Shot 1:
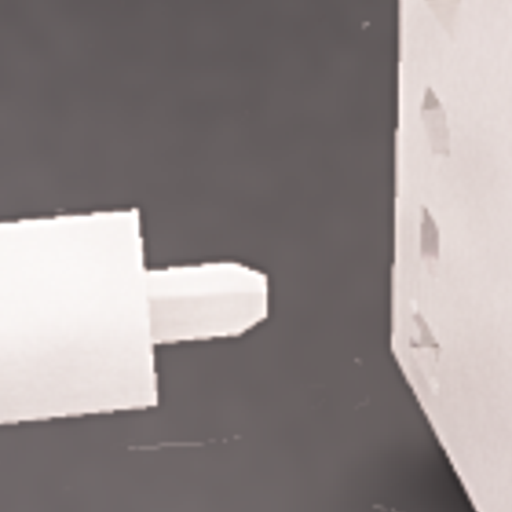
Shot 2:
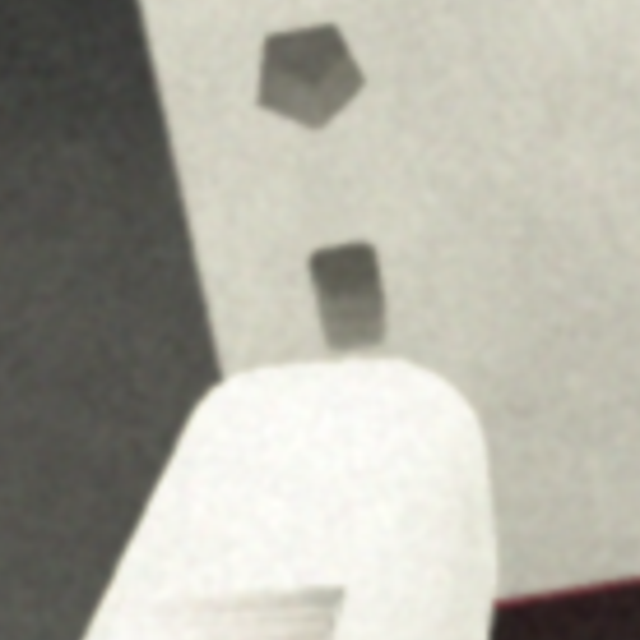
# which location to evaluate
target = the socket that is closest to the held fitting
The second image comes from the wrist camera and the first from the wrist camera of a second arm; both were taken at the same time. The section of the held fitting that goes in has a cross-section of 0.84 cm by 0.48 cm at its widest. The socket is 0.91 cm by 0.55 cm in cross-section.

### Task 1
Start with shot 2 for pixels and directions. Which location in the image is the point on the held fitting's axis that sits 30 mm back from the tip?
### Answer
[305, 628]
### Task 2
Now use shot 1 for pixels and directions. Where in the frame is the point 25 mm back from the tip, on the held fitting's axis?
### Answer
[54, 318]
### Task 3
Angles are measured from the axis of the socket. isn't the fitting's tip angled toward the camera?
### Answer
yes
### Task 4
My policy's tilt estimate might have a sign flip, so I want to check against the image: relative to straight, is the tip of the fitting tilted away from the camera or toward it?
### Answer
The tip is tilted toward the camera.
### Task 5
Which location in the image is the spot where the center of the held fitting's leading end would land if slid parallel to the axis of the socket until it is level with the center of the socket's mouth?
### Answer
[429, 254]
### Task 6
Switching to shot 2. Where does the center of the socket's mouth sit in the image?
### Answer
[349, 297]
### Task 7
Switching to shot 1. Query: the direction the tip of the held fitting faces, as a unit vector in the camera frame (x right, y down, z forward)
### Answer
[0.99, -0.11, 0.12]
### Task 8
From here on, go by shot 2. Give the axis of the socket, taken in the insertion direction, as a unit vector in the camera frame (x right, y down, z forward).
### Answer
[0.00, -0.43, 0.90]
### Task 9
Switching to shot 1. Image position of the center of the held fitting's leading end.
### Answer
[265, 295]
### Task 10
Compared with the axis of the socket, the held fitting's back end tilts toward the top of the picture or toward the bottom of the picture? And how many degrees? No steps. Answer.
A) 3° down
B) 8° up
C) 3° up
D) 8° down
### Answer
B
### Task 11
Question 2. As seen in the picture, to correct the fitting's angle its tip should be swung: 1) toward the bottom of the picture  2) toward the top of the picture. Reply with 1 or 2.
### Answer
2
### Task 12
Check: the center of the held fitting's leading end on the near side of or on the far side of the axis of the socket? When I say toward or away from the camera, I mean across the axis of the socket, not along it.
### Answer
Far side
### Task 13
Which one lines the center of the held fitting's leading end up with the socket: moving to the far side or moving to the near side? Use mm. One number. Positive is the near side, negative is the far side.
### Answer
1.2
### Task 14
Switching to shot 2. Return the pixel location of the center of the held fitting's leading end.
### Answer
[368, 422]
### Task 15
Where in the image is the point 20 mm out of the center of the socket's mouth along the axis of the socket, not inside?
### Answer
[362, 394]
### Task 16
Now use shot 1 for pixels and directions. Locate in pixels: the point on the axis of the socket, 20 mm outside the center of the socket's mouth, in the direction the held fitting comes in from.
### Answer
[273, 282]
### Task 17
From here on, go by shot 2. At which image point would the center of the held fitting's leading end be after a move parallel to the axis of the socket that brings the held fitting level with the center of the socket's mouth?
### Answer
[354, 317]
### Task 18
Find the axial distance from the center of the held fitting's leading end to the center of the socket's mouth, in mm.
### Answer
21.1 mm
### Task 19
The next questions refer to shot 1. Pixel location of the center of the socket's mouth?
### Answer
[429, 243]
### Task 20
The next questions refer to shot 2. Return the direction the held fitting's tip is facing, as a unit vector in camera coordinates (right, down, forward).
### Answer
[0.17, -0.44, 0.88]
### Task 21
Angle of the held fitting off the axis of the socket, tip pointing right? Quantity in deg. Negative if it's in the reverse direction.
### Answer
10
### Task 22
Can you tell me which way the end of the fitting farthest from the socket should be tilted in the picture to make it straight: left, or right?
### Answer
Right
